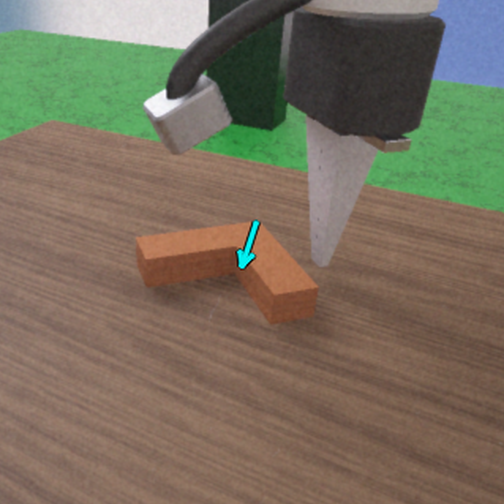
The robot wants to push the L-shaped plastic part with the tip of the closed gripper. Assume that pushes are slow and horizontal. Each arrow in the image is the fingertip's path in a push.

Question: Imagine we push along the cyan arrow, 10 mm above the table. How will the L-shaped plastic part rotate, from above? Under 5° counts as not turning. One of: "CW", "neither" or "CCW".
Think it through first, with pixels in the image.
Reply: The push goes from (256, 222) to (242, 265).
In the image, it goes mostly down.
The center of mass is at (230, 262).
The push's line passes right of the center of mass.
Pushing down, right of the center of mass, turns it clockwise.
Answer: CW
